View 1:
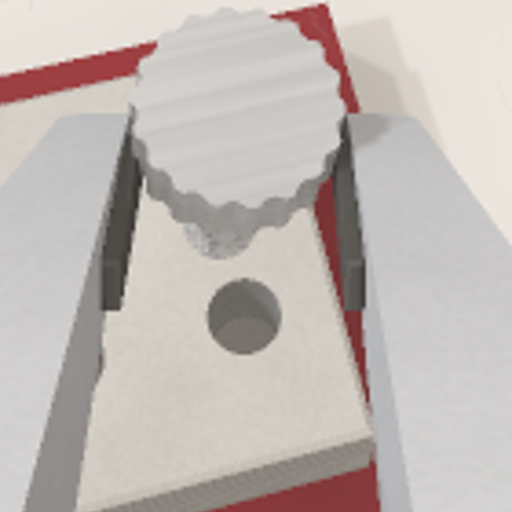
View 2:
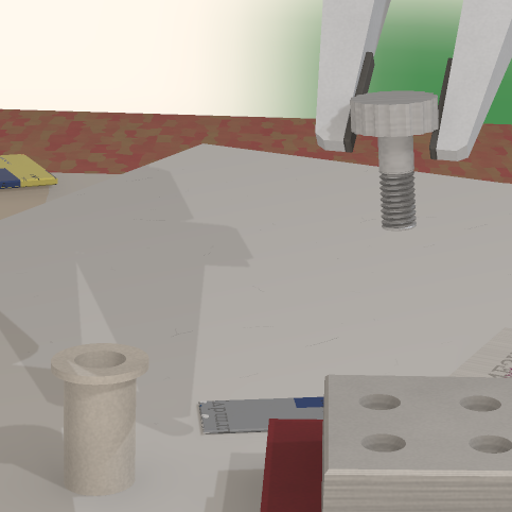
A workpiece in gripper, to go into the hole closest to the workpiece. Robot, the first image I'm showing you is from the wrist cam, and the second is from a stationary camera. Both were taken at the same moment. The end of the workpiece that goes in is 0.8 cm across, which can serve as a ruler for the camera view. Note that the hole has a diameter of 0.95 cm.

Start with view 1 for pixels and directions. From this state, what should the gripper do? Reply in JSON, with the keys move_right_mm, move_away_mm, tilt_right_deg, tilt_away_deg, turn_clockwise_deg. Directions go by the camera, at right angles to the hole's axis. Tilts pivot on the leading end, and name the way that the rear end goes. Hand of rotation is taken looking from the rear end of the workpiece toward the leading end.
{"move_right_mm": 2.1, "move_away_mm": 3.0, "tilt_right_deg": -5, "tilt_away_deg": 1, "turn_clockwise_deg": 0}
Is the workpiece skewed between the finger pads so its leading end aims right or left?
left
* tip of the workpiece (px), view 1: (219, 223)
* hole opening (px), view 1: (244, 316)
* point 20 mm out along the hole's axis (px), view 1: (241, 261)
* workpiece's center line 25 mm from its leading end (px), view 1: (235, 122)
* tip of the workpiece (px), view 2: (399, 226)
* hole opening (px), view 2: (379, 401)
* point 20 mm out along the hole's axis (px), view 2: (383, 317)
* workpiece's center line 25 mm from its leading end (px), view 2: (394, 115)
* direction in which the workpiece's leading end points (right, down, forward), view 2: [0.03, 0.98, 0.20]
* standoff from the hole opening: 40.3 mm
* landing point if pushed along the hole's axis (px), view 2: (390, 397)
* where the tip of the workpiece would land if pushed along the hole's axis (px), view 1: (229, 341)
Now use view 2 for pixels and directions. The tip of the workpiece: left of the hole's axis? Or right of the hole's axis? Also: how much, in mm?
right, 2.4 mm
